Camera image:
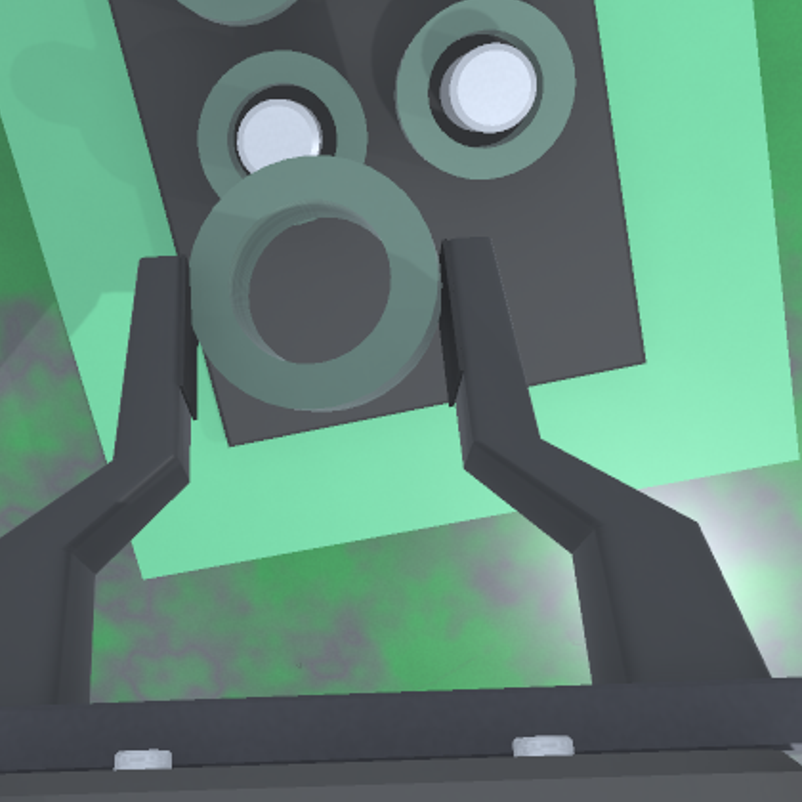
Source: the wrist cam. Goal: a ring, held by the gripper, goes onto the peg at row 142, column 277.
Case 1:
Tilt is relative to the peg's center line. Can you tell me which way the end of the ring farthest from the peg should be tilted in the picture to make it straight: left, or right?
Right
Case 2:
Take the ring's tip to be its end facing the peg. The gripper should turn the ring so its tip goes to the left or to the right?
So the tip goes to the left.
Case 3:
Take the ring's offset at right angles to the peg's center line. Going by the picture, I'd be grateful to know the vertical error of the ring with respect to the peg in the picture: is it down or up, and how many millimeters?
Down, 18.1 mm
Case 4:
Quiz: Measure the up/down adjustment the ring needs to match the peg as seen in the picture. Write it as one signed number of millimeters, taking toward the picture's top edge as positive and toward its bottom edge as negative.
+18.1 mm
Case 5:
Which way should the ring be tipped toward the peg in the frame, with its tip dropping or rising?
rising
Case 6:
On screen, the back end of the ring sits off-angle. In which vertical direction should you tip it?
Down
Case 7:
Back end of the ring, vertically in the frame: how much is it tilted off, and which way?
20°, up
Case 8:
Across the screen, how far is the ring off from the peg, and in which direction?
9.3 mm to the right
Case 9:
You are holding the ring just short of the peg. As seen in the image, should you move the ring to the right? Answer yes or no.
No
